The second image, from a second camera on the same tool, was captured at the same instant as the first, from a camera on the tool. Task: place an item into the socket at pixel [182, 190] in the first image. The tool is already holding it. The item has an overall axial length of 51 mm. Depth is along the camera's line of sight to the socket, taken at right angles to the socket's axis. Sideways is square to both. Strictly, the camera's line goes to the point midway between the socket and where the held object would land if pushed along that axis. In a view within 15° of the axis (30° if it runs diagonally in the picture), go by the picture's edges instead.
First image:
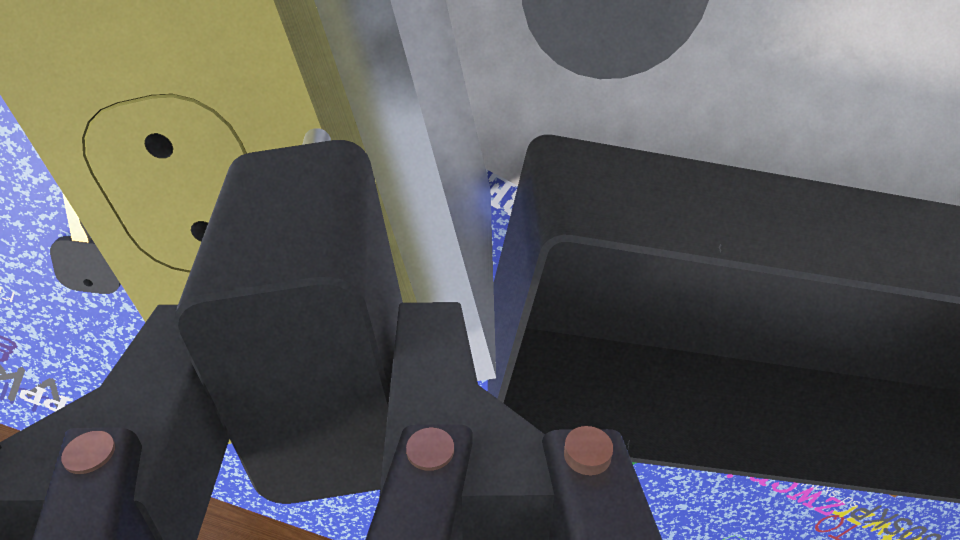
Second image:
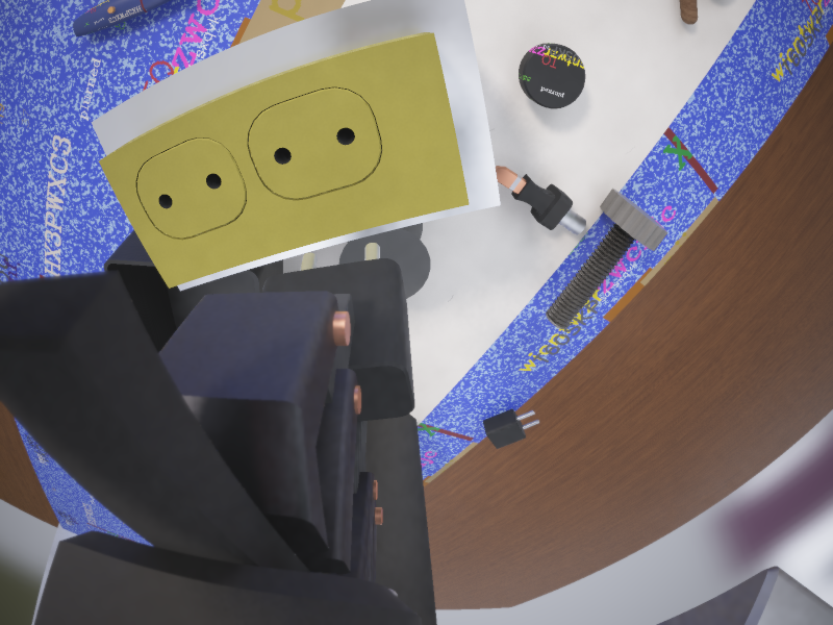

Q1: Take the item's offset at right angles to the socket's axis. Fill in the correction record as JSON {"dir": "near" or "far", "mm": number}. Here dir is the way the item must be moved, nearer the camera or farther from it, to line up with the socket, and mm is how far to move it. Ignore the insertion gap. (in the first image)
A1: {"dir": "far", "mm": 21.1}
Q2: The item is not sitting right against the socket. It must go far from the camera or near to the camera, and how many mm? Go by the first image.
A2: Far from the camera, by 21.1 mm.
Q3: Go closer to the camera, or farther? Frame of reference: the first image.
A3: Farther.
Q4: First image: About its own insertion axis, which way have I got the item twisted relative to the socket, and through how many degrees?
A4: Clockwise, through 5.8 degrees.
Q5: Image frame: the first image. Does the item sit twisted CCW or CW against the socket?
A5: It sits twisted 5.8° CW.
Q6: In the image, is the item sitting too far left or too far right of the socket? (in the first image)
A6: Right
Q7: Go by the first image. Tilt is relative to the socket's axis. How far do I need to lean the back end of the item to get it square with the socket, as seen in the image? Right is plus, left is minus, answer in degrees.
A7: -5.4°
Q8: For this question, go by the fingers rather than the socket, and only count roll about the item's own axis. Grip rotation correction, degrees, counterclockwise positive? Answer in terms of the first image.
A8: -6.4°
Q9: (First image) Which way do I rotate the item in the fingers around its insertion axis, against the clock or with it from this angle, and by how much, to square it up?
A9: With the clock, 6.4°
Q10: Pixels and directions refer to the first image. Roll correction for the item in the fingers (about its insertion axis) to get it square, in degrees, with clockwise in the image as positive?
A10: 6.4°
